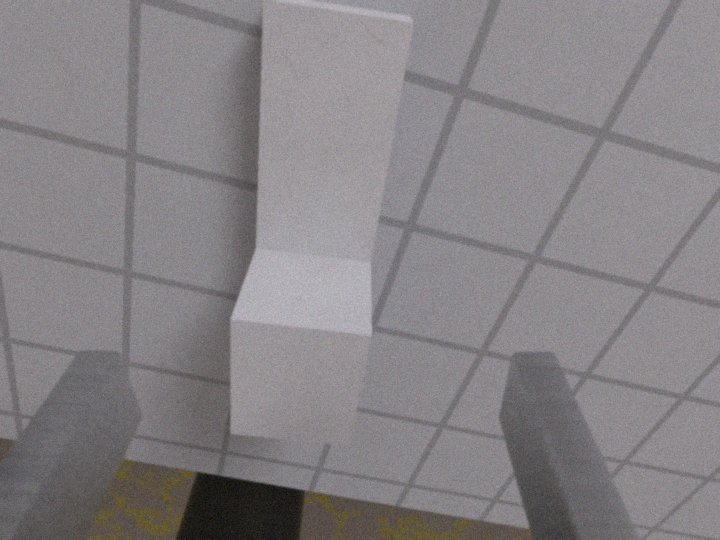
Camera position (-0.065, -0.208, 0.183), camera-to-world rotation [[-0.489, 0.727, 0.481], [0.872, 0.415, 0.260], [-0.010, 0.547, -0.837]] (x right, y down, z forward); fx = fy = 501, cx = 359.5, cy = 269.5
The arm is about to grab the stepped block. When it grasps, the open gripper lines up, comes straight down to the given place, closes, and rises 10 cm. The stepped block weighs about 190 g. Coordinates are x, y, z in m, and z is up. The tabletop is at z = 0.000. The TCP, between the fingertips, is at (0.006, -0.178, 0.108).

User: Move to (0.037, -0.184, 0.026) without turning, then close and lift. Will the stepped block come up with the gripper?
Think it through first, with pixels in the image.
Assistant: Open fingertips: (182, 265) and (388, 265)
Their height above the table: 0.026 m
Way in: clear.
The fingers overlap it by 0.035 m from their tips.
Width at the pads: 0.045 m
Once gripped, the pads press on it head-on.
Weight: about 190 g
Center of mass: (310, 278), 0.005 m horizontally from the middle of where it's gripped
The pads can hold that.
Answer: Yes.
